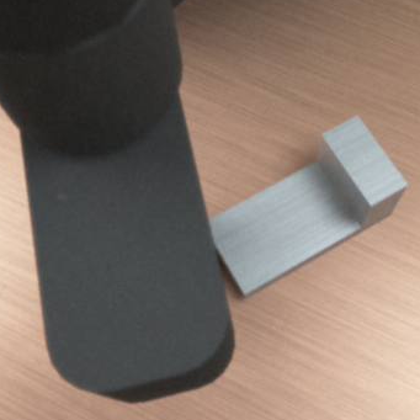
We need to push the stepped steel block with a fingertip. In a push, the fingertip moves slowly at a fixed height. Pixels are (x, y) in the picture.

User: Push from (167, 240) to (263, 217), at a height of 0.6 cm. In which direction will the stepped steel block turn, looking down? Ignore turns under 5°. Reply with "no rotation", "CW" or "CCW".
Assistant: no rotation
